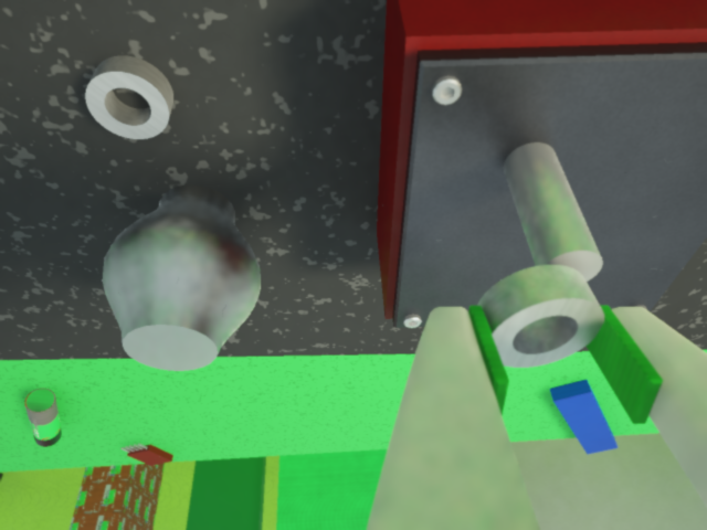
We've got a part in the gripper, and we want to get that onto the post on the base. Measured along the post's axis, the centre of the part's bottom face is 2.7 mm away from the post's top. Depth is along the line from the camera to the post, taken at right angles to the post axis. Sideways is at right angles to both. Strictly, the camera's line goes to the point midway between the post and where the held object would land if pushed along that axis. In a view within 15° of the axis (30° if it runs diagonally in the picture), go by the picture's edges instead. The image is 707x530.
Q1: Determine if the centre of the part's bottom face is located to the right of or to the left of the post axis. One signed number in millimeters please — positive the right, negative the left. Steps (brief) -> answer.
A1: Leading end at (529,301), post at (570,270)
Gap along the axis ≈ 2.7 mm
Pushed straight on, it lands at (526,290)
Its miss has a component of 48.6 px to the left
Scale that way ≈ 5.5 px/mm
Offset = 48.6 / 5.5 = 8.8 mm
Final answer: -8.8
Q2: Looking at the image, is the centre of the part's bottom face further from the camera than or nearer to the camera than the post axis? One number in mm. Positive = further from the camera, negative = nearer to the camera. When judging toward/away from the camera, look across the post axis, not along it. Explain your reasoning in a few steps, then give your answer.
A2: Leading end at (529,301), post at (570,270)
Gap along the axis ≈ 2.7 mm
Pushed straight on, it lands at (526,290)
Its miss has a component of 6.5 px further from the camera
Scale that way ≈ 2.91 px/mm
Offset = 6.5 / 2.91 = 2.2 mm
Final answer: 2.2
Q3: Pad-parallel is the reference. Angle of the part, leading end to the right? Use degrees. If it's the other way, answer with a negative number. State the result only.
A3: -7
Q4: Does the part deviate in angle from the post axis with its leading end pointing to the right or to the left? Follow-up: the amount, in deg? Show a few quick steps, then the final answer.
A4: Leading end at (529,301)
10 mm back along its center line: (549,344)
If it were straight, that would be at (543,346)
The difference has a component of 6.0 px to the right
At about 5.79 px/mm, that's 6.0 / 5.79 = 1.0 mm
Its tail end leans asin(1.0 / 10) = 6° that way, so its leading end points to the left
Final answer: Left, 6 degrees
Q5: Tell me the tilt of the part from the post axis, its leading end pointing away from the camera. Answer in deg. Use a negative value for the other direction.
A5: 1
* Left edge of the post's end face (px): (540,279)
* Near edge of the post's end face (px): (565,253)
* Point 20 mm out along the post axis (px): (607,365)
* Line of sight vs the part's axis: 57 degrees
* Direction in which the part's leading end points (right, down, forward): [-0.13, -0.73, 0.67]
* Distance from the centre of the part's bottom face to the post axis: 9.1 mm
